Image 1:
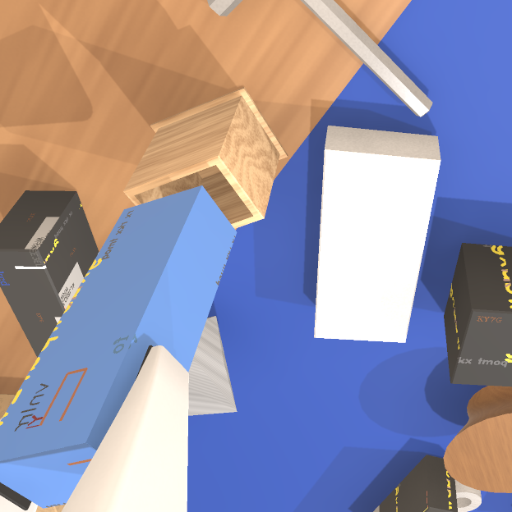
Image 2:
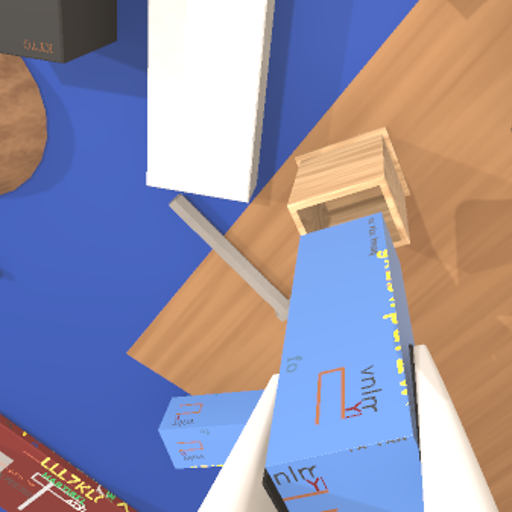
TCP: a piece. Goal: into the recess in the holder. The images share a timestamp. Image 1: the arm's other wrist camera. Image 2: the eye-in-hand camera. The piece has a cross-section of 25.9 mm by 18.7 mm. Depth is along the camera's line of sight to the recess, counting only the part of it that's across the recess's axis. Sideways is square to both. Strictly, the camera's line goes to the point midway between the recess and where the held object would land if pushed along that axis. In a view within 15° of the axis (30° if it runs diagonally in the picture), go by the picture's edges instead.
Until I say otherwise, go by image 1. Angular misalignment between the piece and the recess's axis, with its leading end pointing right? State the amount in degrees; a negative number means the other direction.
2

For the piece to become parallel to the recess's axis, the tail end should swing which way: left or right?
right

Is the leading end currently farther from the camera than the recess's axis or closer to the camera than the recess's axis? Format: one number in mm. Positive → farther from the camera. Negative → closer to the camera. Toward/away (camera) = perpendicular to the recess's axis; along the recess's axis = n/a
-1.7

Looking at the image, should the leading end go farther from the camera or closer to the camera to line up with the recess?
farther

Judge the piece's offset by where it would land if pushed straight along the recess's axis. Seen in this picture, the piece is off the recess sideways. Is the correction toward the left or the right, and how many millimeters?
Toward the right, 2.0 mm

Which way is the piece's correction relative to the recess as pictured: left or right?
Right

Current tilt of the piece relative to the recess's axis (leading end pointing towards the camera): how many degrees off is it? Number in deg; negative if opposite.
3

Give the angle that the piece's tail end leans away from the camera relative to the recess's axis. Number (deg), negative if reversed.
3
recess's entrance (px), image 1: (195, 206)
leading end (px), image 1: (181, 220)
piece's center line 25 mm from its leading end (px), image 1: (152, 284)
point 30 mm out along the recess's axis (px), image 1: (167, 275)
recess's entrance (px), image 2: (348, 225)
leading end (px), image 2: (350, 249)
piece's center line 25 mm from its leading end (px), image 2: (351, 300)
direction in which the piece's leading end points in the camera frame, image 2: [0.07, -0.35, 0.93]
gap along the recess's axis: 10.1 mm
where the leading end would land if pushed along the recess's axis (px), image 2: (351, 232)
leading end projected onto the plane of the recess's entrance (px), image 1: (190, 199)

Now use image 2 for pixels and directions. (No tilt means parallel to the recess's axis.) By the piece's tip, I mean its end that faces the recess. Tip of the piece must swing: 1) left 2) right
2
